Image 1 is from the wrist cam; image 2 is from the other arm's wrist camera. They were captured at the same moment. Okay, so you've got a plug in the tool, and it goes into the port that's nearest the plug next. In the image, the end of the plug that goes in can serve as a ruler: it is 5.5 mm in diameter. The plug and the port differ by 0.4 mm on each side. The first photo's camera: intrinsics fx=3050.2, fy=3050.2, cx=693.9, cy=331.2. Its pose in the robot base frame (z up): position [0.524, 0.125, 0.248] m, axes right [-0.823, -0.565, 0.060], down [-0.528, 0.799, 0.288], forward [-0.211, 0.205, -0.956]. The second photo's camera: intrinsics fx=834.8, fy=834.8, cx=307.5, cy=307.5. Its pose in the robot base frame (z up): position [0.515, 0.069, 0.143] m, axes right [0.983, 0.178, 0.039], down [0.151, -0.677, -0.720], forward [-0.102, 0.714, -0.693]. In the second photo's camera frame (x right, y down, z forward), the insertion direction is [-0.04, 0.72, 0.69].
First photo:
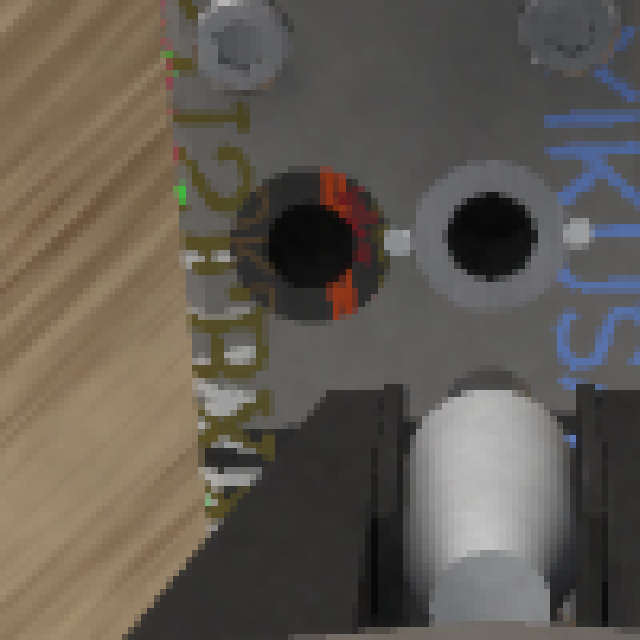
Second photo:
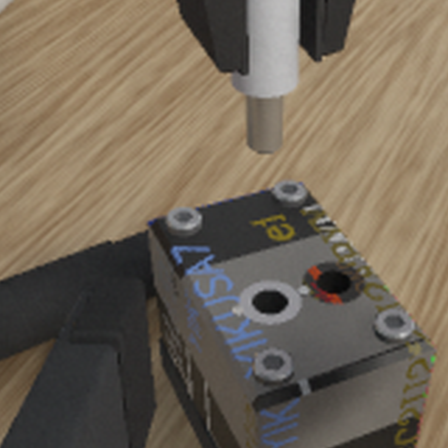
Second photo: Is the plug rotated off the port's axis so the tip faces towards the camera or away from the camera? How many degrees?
0°

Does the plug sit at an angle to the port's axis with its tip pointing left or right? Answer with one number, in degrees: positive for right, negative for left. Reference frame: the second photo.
0

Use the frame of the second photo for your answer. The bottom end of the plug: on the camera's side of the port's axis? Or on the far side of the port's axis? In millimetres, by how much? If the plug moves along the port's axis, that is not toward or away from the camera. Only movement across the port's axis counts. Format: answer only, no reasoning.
far side, 3 mm

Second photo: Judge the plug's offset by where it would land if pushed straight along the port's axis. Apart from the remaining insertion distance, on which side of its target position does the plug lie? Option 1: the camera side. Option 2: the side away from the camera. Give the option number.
2
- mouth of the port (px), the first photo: [491, 236]
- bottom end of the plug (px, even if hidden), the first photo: [490, 407]
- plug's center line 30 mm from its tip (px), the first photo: [490, 592]
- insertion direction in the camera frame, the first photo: [-0.06, -0.29, 0.96]
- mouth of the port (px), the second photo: [270, 302]
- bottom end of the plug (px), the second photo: [264, 147]
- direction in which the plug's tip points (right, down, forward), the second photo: [-0.03, 0.72, 0.69]
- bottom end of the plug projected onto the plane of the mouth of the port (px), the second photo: [264, 292]
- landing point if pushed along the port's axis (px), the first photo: [491, 274]
